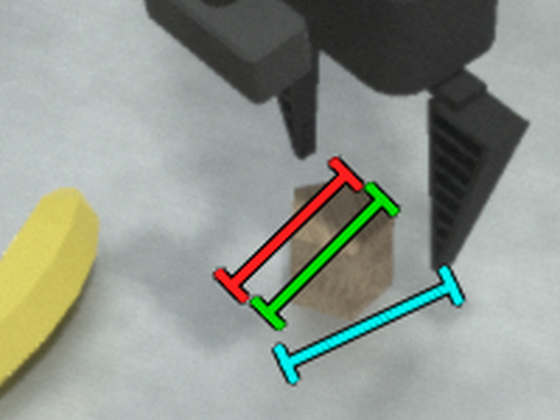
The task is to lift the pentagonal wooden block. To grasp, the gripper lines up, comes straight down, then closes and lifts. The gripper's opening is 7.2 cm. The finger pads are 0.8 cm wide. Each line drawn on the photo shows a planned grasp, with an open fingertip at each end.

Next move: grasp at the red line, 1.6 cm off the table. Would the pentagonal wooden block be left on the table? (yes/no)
yes
